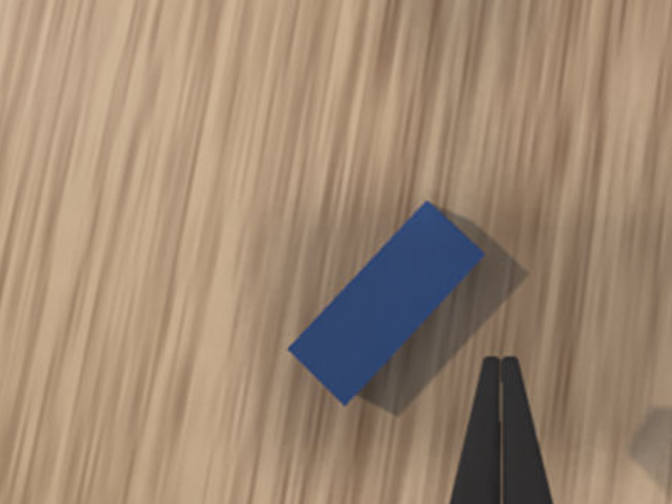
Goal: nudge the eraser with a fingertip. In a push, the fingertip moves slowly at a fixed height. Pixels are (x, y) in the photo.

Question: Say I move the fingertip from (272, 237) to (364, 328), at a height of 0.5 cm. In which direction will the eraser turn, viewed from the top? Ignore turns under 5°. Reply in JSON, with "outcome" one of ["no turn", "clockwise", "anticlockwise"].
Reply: {"outcome": "anticlockwise"}
